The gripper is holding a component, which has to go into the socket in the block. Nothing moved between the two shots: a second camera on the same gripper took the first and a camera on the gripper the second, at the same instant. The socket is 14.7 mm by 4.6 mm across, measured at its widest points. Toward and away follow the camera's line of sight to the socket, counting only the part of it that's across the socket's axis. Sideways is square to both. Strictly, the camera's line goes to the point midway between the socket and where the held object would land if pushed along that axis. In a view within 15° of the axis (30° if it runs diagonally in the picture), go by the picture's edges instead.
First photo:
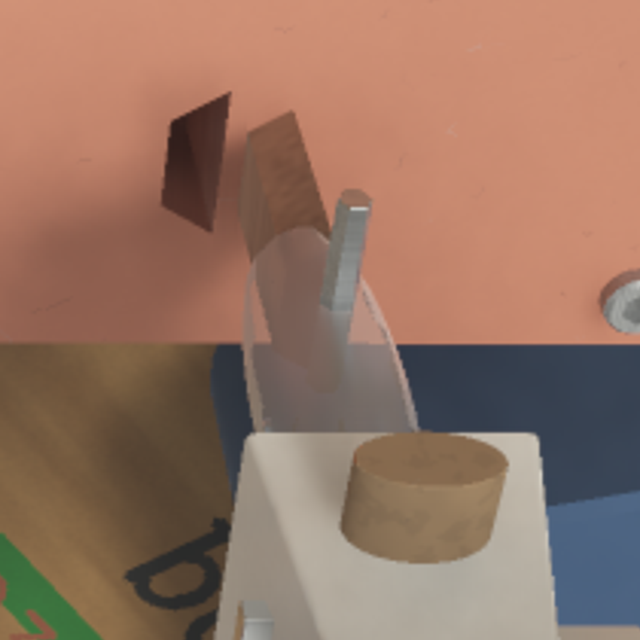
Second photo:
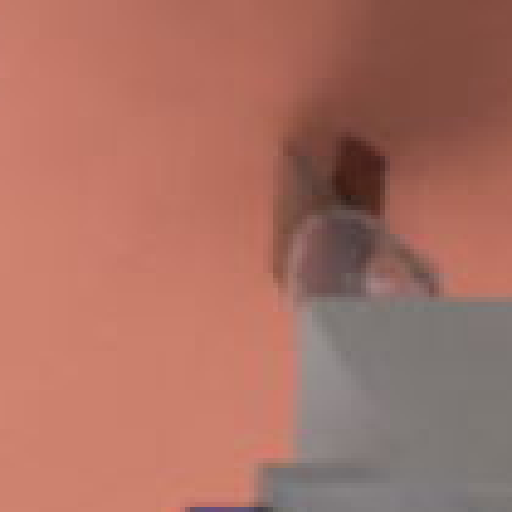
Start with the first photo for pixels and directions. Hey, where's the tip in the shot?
(262, 169)
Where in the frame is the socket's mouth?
(193, 164)
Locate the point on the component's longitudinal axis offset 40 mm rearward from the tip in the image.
(366, 536)
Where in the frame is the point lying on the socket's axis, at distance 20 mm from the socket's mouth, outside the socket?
(233, 329)
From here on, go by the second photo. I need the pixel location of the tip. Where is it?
(293, 201)
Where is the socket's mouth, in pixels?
(357, 204)
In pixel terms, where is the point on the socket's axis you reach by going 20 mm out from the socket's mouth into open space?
(423, 306)
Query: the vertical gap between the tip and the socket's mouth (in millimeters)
0 mm
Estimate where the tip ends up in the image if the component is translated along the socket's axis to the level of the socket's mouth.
(292, 200)
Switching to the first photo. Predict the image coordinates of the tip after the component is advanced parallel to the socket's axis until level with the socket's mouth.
(262, 167)
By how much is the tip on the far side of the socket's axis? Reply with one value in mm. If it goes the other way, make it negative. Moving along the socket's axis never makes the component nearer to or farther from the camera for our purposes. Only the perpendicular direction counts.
2
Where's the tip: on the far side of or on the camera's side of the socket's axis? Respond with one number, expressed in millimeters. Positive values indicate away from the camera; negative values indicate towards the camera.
2
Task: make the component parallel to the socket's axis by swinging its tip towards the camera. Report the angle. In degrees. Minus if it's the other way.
0
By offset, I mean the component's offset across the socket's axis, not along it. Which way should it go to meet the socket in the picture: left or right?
Left
